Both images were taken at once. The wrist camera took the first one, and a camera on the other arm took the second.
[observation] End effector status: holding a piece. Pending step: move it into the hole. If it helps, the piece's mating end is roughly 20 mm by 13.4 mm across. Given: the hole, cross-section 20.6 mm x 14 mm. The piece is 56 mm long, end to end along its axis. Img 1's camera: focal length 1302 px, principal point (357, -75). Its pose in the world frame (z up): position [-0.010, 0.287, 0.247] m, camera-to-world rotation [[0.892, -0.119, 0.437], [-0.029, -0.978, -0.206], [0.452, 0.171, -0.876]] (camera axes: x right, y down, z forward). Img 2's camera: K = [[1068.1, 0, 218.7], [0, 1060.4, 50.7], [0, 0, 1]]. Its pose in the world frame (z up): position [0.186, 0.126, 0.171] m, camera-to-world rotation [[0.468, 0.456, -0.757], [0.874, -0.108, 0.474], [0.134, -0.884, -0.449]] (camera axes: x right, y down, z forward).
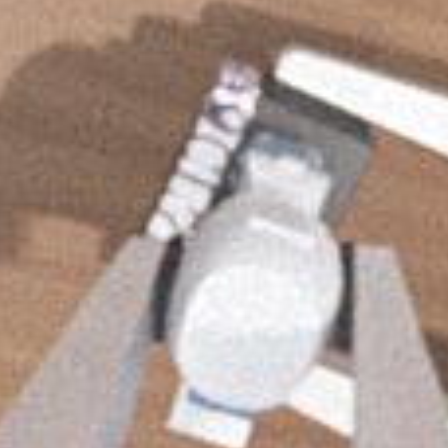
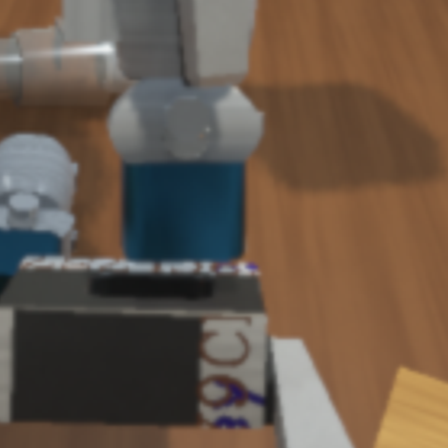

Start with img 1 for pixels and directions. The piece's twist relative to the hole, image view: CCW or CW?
CCW
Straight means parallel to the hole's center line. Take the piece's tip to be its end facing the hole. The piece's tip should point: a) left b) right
a
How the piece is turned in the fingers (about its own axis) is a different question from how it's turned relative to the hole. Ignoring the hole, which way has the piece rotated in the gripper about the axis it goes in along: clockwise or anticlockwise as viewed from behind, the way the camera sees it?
clockwise
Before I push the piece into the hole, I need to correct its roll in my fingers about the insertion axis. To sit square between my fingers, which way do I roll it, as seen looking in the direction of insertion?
Counterclockwise
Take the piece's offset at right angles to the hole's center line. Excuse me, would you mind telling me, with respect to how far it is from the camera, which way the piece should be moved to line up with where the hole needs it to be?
Farther from the camera
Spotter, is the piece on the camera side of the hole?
Yes
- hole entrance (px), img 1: (258, 210)
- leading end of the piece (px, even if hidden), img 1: (270, 193)
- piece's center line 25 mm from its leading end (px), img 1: (262, 248)
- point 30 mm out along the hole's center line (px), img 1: (256, 275)
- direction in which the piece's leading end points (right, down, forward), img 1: [-0.02, -0.11, 0.99]
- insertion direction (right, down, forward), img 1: [-0.07, -0.10, 0.99]
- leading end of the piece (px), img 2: (182, 254)
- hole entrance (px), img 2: (151, 285)
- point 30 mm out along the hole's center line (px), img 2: (157, 105)
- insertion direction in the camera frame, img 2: [-0.04, 1.00, 0.07]
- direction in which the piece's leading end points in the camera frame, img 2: [0.00, 1.00, 0.03]
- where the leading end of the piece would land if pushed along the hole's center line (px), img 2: (181, 285)
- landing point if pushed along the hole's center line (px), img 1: (270, 184)
